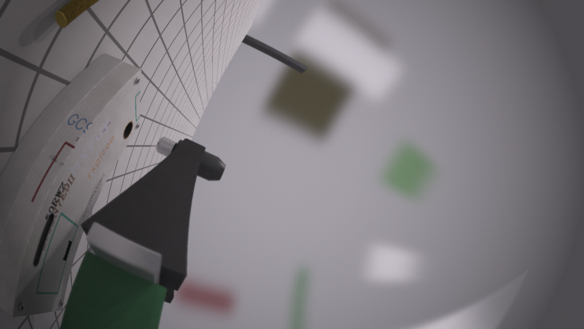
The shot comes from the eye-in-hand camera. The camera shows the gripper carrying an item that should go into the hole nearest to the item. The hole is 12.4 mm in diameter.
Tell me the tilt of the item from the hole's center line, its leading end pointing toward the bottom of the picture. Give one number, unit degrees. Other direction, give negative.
-2

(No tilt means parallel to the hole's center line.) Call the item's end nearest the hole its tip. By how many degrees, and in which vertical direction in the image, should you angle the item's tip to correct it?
2° down
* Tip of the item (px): [158, 143]
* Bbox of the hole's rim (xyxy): [123, 122, 132, 138]
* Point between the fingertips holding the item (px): [191, 156]
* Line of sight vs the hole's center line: 67 degrees
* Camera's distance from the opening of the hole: 16.8 cm
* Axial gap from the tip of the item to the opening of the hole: 26.6 mm
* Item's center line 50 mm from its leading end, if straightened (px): [221, 170]
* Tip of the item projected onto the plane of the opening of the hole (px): [128, 129]
